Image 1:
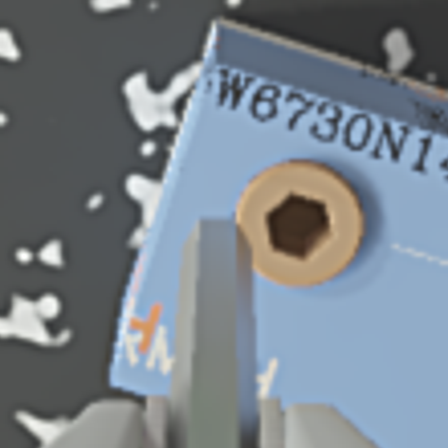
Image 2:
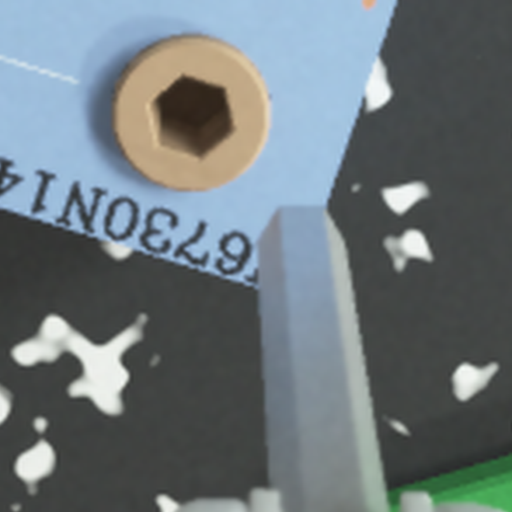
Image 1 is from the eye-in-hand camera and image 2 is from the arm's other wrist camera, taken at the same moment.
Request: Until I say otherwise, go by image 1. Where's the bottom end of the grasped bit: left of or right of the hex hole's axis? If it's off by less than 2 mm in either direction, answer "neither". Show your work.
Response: Tip at [217, 245], hex hole at [299, 226]
Gap along the axis ≈ 17.2 mm
Pushed straight in, it lands at [218, 196]
Its miss has a component of 81.7 px left
Scale that way ≈ 10.73 px/mm
Offset = 81.7 / 10.73 = 7.6 mm
So: left
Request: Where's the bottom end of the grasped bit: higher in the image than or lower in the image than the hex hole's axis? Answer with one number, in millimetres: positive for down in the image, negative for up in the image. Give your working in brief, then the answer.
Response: Tip at [217, 245], hex hole at [299, 226]
Gap along the axis ≈ 17.2 mm
Pushed straight in, it lands at [218, 196]
Its miss has a component of 30.6 px up in the image
Scale that way ≈ 10.38 px/mm
Offset = 30.6 / 10.38 = 2.9 mm
So: -2.9
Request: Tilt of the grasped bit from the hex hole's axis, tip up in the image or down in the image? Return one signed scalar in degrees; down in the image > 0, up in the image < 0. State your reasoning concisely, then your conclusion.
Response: Tip at [217, 245]
30 mm back along its center line: [214, 362]
If it were straight, that would be at [214, 362]
The difference has a component of 0.0 px down in the image
At about 13.65 px/mm, that's 0.0 / 13.65 = 0.0 mm
Its tail end leans asin(0.0 / 30) = 0° that way
So: 0
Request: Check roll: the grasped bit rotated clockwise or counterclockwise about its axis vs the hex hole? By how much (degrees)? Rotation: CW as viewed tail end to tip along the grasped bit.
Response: counterclockwise, 17 deg
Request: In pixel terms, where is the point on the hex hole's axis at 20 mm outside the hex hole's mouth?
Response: [308, 289]
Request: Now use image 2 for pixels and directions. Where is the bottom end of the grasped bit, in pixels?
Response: [300, 239]
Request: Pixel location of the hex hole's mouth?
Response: [190, 117]
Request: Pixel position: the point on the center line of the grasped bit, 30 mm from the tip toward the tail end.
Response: [323, 451]
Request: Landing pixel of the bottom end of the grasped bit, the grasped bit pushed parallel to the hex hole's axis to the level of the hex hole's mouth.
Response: [291, 154]
